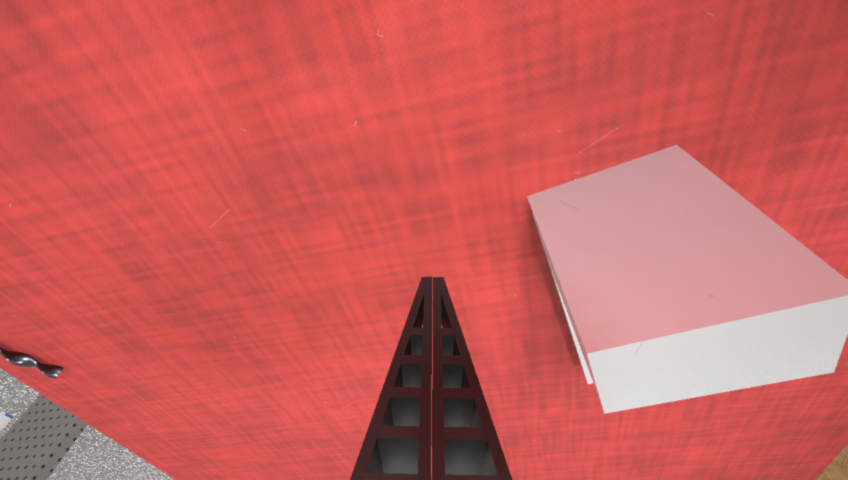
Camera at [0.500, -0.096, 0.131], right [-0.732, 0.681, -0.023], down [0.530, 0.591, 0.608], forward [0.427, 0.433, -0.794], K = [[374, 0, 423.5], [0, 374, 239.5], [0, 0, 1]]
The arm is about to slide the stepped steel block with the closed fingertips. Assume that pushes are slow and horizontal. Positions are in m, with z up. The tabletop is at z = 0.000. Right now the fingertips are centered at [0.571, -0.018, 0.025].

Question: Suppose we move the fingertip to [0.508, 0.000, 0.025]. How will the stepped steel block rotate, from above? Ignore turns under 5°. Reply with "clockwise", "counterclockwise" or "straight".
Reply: clockwise

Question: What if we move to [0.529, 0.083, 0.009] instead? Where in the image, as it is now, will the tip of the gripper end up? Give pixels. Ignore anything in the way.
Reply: [630, 332]

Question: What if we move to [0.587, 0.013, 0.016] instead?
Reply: [450, 325]

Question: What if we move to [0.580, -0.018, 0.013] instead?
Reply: [417, 278]
